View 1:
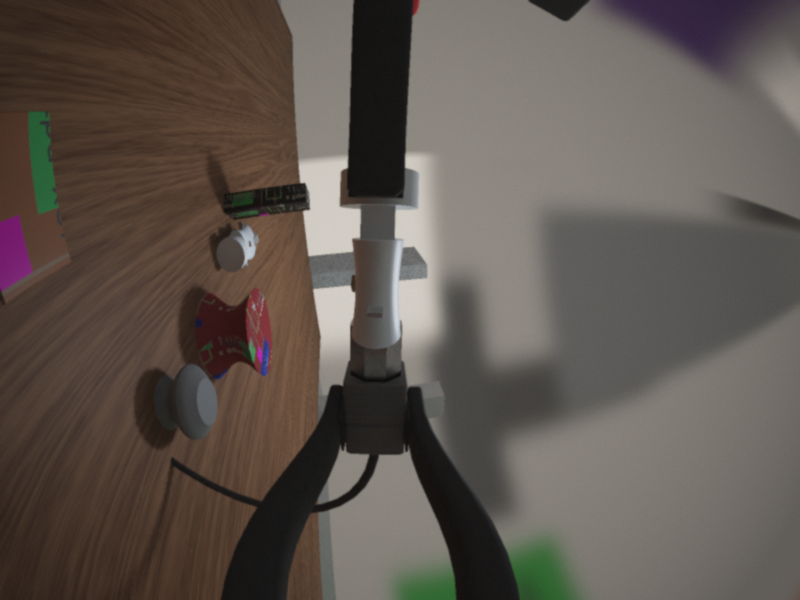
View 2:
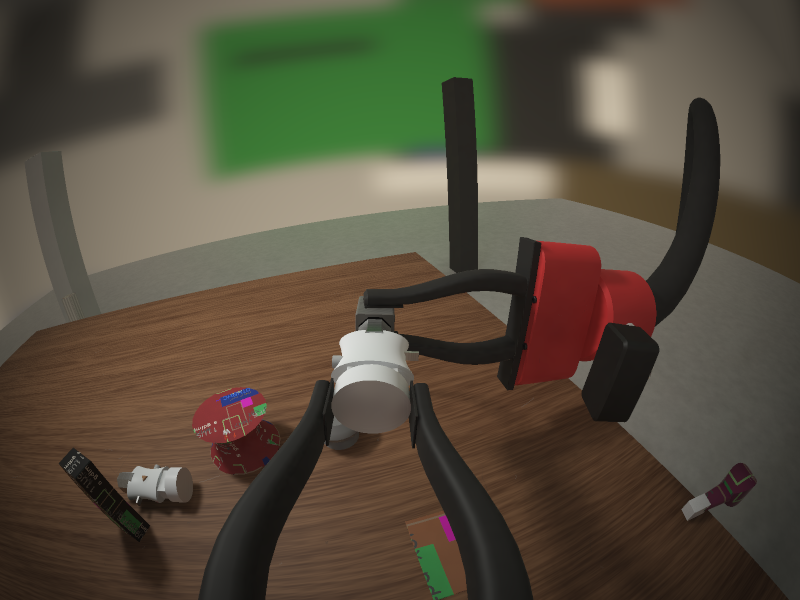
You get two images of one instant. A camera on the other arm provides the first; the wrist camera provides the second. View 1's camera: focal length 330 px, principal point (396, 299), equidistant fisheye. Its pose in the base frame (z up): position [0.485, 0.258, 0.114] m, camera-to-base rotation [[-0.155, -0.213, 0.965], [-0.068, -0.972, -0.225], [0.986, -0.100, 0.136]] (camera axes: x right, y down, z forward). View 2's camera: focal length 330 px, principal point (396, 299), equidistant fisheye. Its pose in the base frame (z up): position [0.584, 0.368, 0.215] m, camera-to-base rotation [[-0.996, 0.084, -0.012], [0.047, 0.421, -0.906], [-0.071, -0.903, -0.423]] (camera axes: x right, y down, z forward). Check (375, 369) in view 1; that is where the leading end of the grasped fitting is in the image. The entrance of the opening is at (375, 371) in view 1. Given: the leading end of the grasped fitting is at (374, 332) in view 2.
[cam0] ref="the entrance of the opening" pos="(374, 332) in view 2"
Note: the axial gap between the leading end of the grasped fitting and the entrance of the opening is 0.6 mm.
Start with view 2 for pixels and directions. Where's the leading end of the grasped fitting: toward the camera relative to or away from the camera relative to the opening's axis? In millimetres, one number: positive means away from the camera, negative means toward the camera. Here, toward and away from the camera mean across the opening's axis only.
0.0
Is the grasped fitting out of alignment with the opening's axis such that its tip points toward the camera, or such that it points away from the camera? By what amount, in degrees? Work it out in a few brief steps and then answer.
Tip at (374, 332)
50 mm back along its center line: (372, 381)
If it were straight, that would be at (372, 381)
The difference has a component of 0.0 px toward the camera
At about 1.91 px/mm, that's 0.0 / 1.91 = 0.0 mm
Its back end leans asin(0.0 / 50) = 0° that way
=> 0°
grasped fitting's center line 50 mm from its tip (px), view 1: (378, 230)
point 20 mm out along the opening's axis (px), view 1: (376, 319)
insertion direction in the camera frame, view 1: [-0.03, 0.98, 0.21]
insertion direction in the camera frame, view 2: [-0.04, -0.33, 0.94]
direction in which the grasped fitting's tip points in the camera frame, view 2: [-0.04, -0.33, 0.94]
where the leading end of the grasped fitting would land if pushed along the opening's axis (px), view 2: (374, 332)
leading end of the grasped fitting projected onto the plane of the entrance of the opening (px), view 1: (375, 371)
